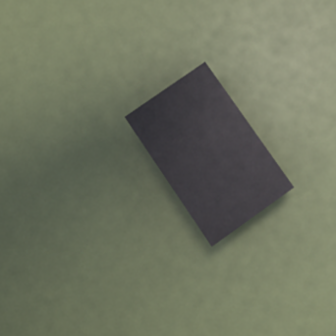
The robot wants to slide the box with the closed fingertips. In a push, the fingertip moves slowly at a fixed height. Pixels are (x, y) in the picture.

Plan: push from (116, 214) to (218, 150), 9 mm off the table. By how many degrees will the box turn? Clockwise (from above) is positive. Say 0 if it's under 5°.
0
